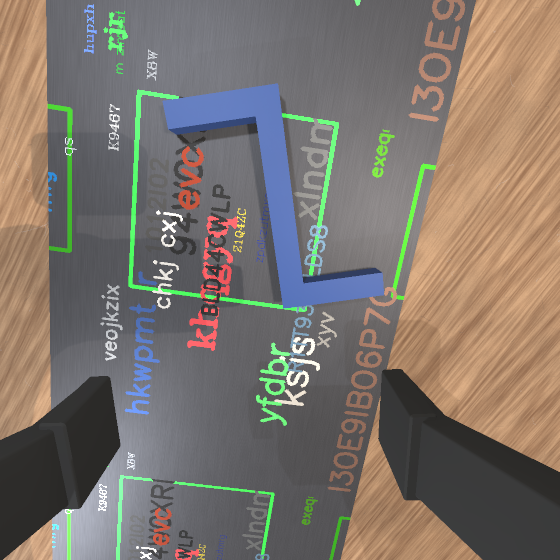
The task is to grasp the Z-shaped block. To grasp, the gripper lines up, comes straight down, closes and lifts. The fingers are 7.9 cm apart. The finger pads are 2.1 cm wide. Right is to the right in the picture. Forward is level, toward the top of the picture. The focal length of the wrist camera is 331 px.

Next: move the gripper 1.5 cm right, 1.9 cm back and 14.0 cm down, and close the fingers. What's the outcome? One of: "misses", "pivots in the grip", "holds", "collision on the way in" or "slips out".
collision on the way in

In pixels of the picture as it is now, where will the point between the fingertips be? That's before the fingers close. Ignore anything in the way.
[285, 313]

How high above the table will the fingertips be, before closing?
0.8 cm
